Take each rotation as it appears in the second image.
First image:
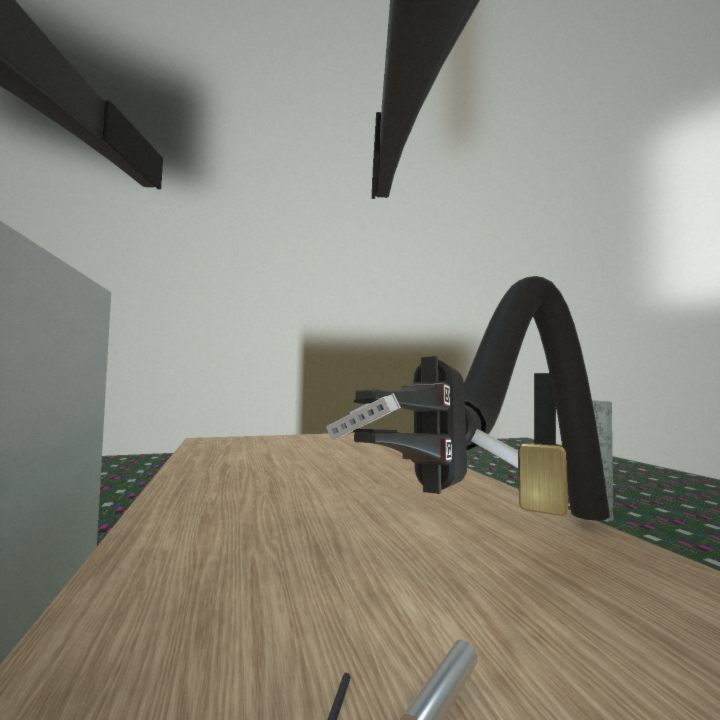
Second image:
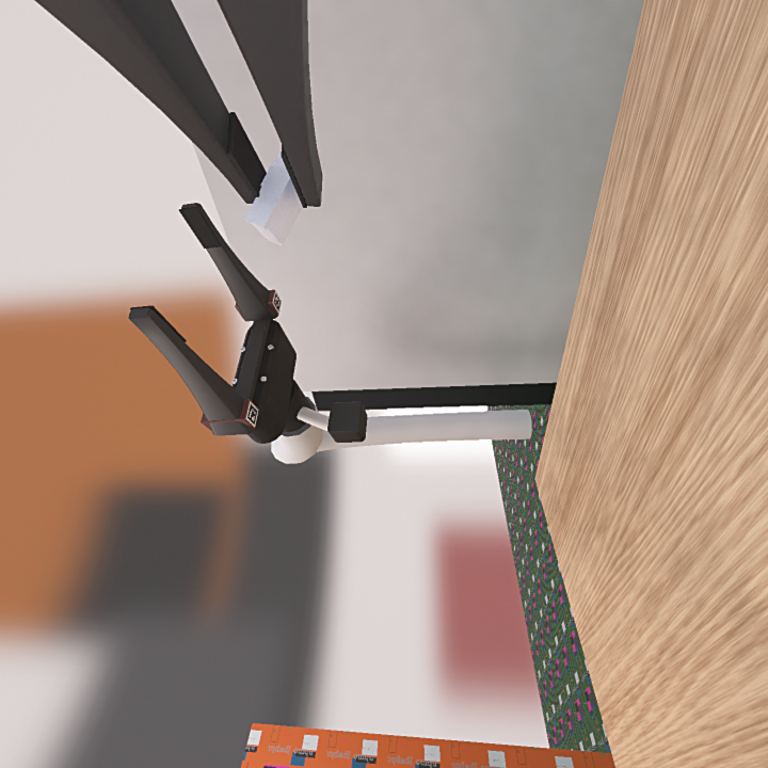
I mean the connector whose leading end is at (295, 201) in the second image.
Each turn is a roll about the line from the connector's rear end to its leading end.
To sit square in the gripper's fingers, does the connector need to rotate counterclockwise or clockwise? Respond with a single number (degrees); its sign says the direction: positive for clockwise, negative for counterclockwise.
-24
